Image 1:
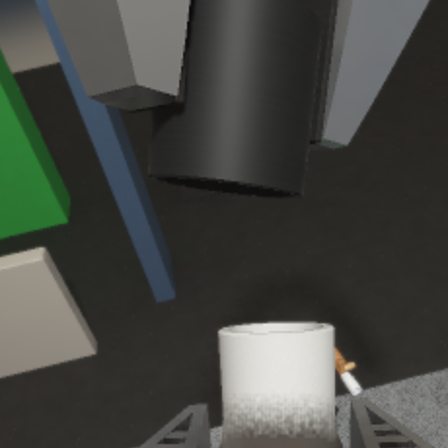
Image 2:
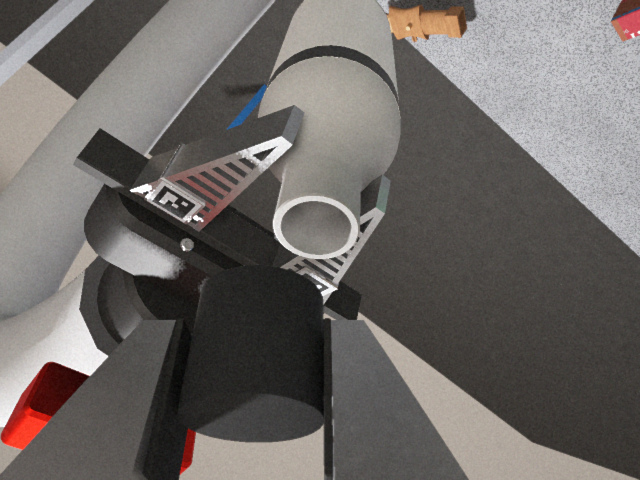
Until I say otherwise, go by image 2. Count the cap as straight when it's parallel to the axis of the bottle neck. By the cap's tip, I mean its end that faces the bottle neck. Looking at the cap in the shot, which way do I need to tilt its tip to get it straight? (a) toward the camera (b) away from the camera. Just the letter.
b
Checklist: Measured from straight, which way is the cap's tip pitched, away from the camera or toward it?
The tip is pitched 7° toward the camera.
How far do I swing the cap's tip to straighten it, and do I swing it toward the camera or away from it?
7°, away from the camera
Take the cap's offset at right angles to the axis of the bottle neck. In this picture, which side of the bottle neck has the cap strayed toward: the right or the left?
It has strayed toward the left.
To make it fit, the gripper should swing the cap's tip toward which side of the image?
Right
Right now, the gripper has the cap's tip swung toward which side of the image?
Left
